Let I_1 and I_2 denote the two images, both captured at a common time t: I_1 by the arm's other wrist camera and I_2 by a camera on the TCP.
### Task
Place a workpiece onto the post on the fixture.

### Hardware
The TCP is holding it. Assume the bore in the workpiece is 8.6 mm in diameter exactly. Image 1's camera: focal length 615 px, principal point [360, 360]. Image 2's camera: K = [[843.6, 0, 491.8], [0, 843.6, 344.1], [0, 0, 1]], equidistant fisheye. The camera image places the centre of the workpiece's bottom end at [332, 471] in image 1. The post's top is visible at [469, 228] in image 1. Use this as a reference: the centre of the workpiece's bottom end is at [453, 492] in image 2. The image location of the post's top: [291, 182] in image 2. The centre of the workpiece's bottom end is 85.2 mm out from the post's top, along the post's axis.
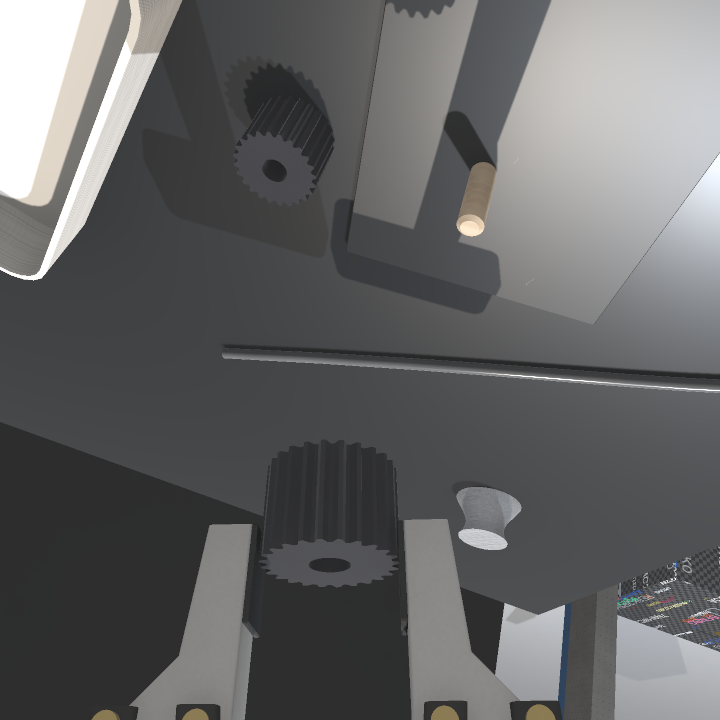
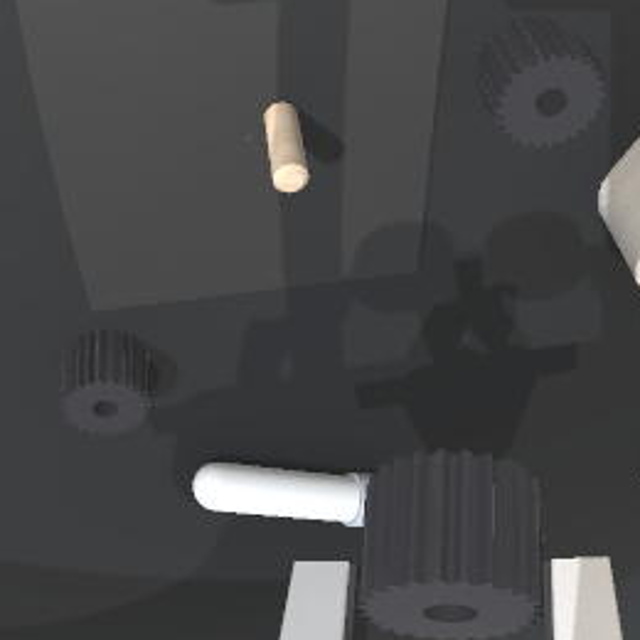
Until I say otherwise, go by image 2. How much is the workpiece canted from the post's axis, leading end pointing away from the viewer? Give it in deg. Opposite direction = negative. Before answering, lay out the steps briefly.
If it were straight, the workpiece would be seen about 62° from end-on
It's seen about 63° from end-on
Its rear end leans 63 - 62 = 1° away from the viewer, so its leading end points toward the viewer
Answer: -1
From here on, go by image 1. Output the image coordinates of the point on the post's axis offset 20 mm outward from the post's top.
[457, 276]
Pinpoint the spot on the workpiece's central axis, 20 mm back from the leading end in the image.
[329, 562]
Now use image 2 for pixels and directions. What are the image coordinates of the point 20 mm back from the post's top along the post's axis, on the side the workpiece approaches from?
[301, 241]
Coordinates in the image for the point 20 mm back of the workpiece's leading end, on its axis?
[450, 609]
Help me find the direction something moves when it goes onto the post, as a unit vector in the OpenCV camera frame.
[-0.27, -0.75, 0.60]
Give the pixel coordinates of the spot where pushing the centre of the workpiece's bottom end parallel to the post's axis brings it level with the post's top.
[361, 166]
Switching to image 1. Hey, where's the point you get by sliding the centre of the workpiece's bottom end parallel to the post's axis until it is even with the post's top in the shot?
[415, 220]
